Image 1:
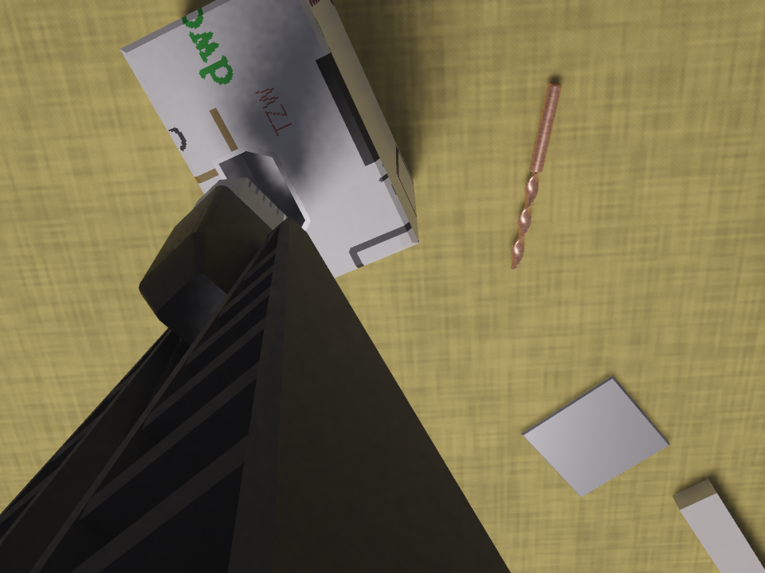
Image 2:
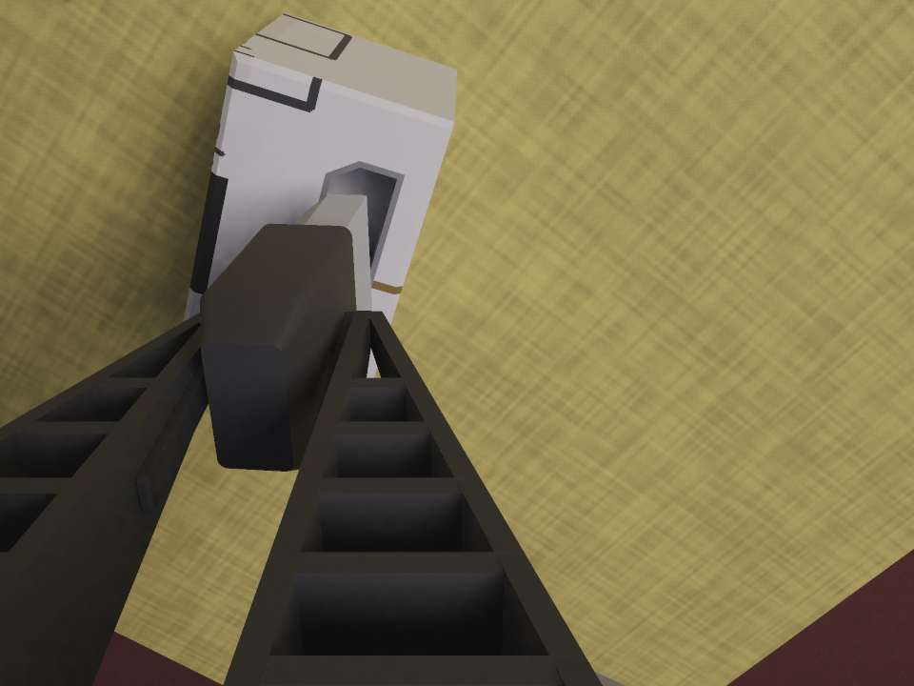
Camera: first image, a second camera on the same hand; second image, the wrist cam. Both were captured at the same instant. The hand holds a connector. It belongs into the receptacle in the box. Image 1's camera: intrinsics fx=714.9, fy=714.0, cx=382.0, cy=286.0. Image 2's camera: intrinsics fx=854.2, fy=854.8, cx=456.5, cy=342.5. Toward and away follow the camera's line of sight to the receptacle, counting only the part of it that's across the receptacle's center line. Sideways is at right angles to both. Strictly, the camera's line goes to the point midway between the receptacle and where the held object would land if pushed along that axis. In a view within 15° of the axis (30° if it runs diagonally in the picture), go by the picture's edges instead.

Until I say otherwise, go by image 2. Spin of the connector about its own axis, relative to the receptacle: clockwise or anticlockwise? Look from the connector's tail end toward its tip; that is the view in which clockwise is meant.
Anticlockwise

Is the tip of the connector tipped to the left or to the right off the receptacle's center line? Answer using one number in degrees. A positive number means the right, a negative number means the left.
5
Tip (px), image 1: [256, 221]
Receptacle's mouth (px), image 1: [266, 199]
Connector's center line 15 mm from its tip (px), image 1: [248, 248]
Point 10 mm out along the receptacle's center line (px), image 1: [258, 215]
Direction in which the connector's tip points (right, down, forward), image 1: [-0.07, -0.40, 0.91]
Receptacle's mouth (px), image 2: [350, 226]
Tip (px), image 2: [338, 257]
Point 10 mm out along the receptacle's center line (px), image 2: [343, 248]
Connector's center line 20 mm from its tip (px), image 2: [308, 307]
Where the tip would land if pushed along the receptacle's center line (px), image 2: [349, 226]
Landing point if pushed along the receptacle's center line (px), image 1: [267, 198]
